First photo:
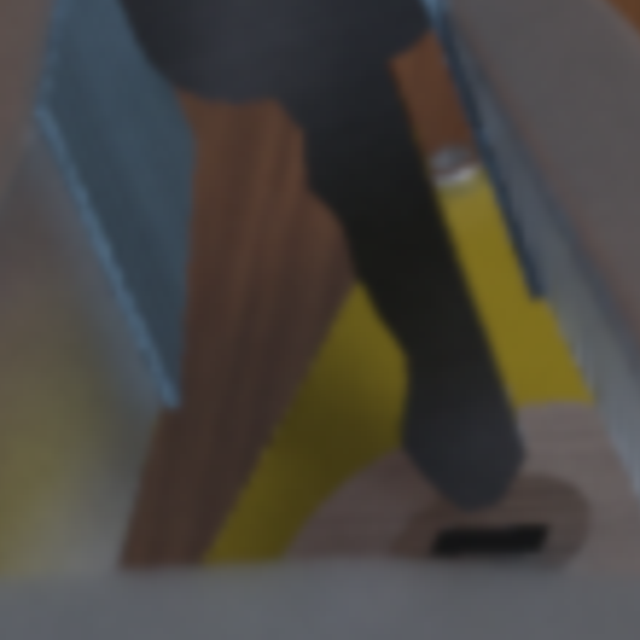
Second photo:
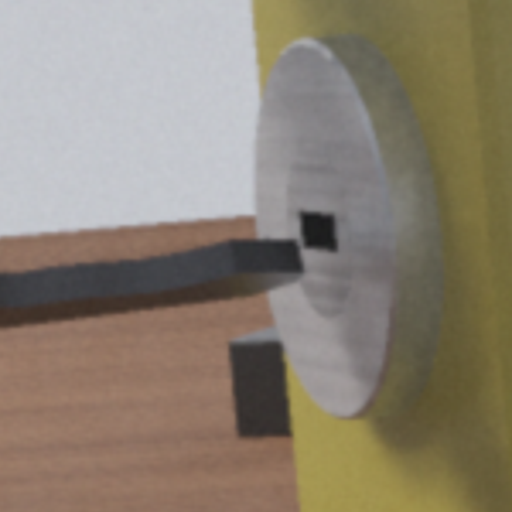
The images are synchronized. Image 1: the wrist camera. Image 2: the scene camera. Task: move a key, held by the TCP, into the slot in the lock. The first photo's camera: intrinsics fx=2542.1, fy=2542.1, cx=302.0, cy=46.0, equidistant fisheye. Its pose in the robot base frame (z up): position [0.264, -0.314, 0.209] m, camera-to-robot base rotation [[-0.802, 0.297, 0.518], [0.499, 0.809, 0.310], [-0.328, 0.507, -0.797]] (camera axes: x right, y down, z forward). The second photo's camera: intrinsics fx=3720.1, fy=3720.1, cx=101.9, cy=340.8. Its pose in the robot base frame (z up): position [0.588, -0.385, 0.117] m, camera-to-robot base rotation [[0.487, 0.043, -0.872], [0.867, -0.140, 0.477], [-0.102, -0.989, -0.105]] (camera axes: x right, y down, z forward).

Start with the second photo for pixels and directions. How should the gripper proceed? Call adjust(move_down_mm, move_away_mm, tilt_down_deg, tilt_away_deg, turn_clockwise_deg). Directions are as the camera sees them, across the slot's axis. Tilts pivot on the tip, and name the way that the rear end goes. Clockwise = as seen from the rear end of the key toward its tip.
adjust(-2.1, 0.2, 0, 0, 20)
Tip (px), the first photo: (481, 495)
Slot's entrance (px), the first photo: (488, 541)
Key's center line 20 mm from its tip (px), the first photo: (387, 241)
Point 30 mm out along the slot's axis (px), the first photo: (340, 148)
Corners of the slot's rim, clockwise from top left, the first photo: (439, 528), (552, 523), (540, 554), (425, 559)
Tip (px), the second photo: (297, 261)
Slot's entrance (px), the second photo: (318, 231)
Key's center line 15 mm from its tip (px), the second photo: (111, 284)
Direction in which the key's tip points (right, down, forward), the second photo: [0.95, -0.13, 0.28]
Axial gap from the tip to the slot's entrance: 2.1 mm
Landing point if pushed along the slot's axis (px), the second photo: (323, 257)
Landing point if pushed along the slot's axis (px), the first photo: (491, 521)
